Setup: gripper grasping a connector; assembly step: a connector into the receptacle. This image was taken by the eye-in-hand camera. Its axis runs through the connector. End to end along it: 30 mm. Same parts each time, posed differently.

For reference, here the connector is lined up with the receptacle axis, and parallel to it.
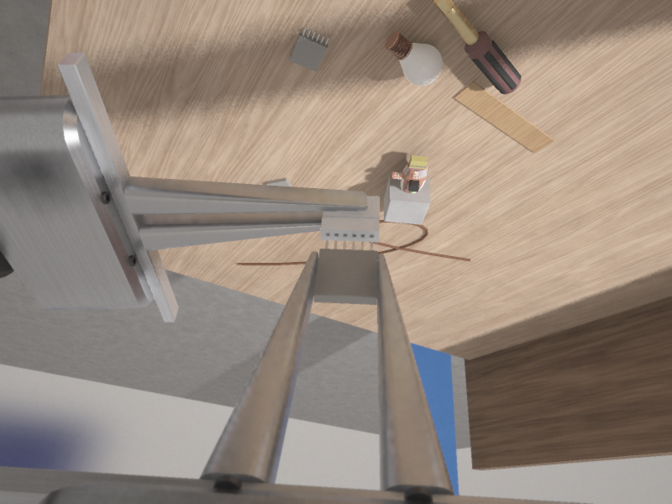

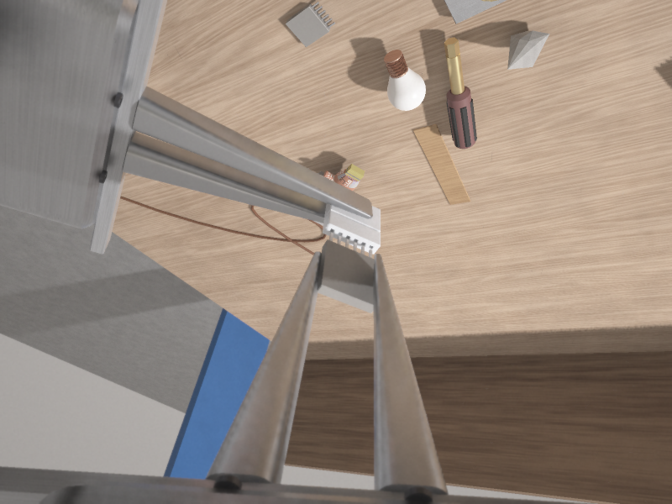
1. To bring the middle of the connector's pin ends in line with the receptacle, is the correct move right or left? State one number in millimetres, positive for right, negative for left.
0.0

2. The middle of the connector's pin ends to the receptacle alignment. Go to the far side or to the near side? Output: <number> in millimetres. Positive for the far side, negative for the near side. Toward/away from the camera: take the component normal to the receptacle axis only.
0.1

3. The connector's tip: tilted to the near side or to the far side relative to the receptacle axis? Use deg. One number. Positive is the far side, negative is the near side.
0

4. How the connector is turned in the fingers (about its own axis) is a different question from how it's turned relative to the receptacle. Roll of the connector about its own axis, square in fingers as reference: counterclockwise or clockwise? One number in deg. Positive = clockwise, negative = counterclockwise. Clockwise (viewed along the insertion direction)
28
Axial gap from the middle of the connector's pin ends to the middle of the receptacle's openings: 1.8 mm

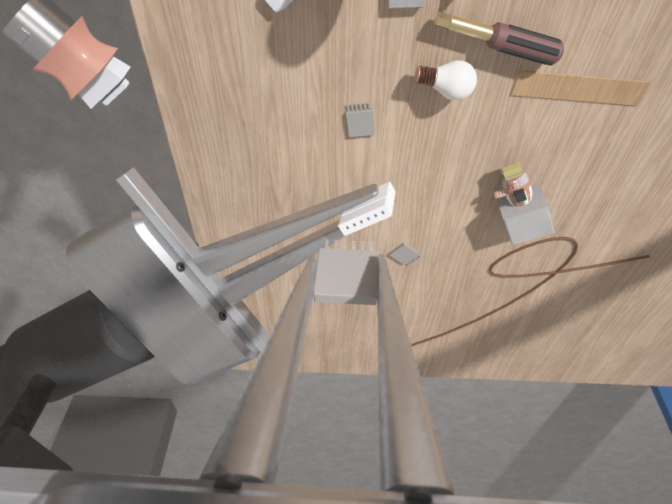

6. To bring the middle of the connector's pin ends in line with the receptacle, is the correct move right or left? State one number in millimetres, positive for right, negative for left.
3.7

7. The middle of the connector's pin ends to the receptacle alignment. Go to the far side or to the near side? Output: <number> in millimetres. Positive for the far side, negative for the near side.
0.4

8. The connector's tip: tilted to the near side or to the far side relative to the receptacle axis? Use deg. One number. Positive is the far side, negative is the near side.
-9

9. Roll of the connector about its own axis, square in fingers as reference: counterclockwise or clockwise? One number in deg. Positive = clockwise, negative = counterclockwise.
1
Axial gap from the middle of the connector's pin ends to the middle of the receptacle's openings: 19.4 mm

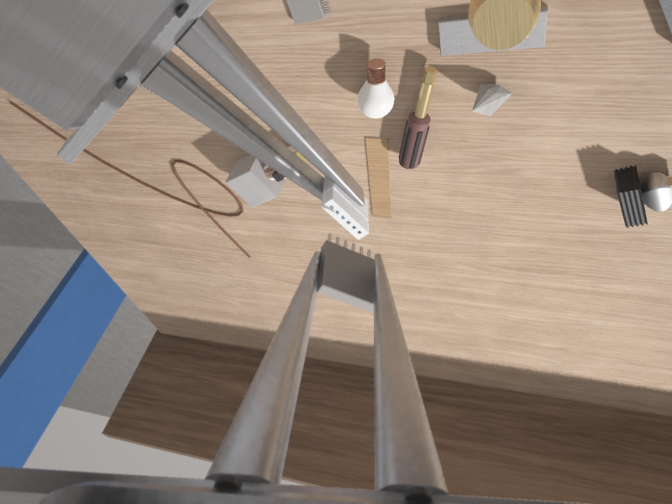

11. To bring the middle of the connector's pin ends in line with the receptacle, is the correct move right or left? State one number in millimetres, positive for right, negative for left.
-2.1

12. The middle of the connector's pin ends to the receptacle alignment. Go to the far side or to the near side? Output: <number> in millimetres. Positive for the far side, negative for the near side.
-1.0

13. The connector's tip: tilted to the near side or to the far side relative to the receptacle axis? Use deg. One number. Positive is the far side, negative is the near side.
0

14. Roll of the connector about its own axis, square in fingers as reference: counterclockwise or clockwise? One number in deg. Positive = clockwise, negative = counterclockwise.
27
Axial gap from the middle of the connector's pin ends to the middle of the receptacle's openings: 12.6 mm

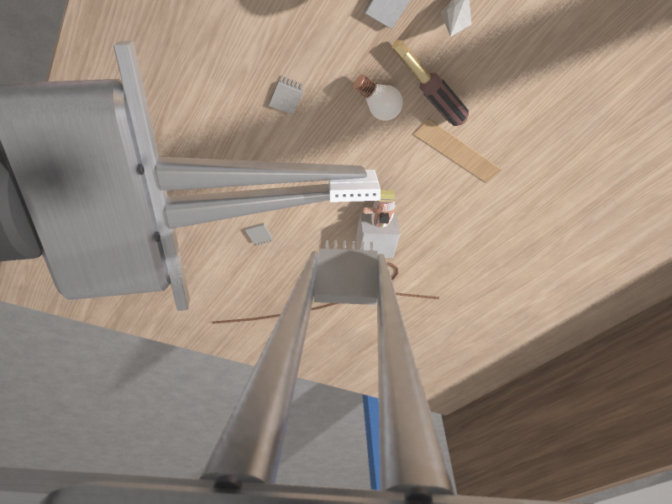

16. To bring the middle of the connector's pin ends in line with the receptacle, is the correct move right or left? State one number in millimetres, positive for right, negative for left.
5.8

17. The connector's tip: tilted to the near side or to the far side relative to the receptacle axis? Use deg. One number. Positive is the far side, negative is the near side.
-10

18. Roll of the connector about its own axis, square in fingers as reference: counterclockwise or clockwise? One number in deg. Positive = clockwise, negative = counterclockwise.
0
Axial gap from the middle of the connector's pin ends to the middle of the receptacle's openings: 39.8 mm

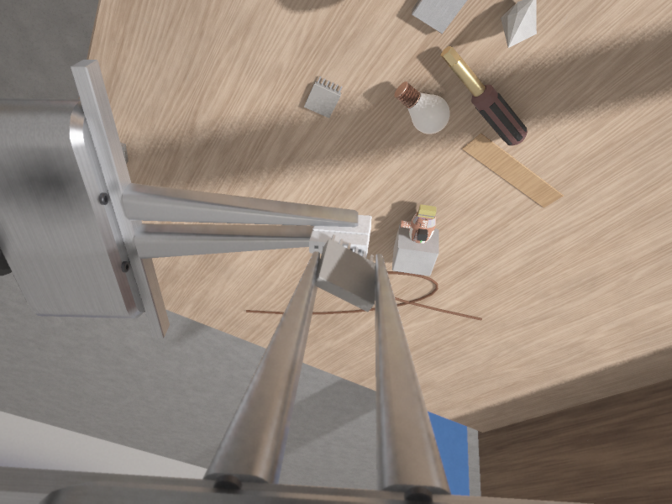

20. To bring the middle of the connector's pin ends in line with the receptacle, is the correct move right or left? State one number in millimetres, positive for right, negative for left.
-5.6

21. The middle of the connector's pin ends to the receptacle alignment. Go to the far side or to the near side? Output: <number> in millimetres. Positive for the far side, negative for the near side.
3.3

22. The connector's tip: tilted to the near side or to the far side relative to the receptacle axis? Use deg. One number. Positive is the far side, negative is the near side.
0

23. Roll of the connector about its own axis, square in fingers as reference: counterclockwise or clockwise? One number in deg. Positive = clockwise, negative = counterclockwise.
29
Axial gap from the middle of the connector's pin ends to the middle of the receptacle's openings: 0.1 mm

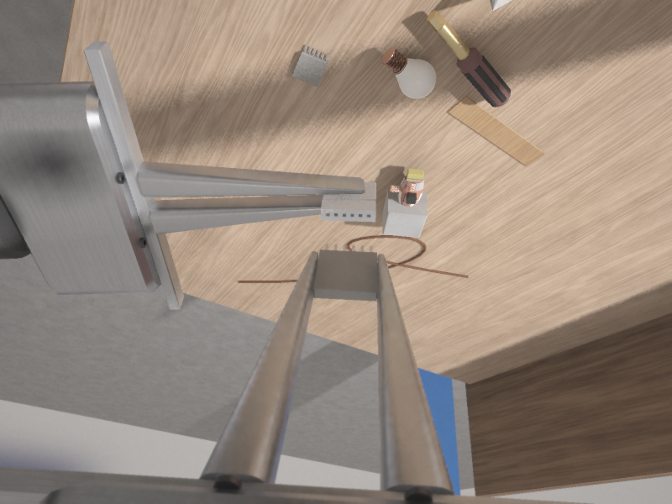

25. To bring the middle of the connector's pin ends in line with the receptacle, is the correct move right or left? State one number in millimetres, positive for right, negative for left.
-1.3

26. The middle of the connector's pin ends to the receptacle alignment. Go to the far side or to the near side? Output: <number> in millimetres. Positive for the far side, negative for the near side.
-1.0

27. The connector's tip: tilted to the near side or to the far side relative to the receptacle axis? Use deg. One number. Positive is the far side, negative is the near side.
4

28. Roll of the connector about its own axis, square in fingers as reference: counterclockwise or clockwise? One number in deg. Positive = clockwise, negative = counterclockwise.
1
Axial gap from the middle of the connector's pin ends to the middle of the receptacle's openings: 19.0 mm

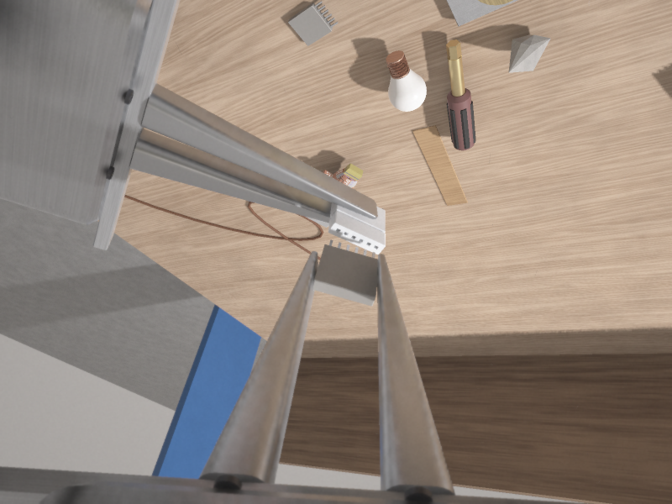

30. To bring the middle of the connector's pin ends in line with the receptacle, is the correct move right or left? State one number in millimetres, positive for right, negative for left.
1.6

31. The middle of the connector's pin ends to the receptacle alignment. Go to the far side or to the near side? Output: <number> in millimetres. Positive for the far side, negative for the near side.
-1.4

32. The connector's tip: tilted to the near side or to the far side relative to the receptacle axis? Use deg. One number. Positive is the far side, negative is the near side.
11

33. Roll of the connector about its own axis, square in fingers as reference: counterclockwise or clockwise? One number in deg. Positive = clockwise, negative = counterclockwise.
14
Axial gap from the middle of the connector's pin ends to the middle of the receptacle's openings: 3.3 mm
